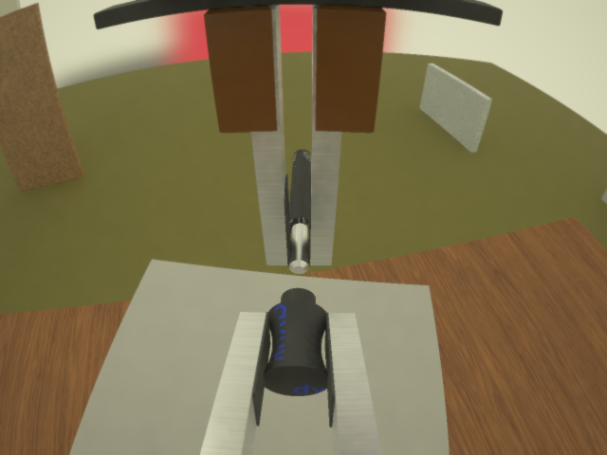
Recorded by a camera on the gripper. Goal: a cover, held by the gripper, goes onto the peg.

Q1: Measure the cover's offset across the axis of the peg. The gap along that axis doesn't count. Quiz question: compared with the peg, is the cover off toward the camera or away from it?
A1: Toward it
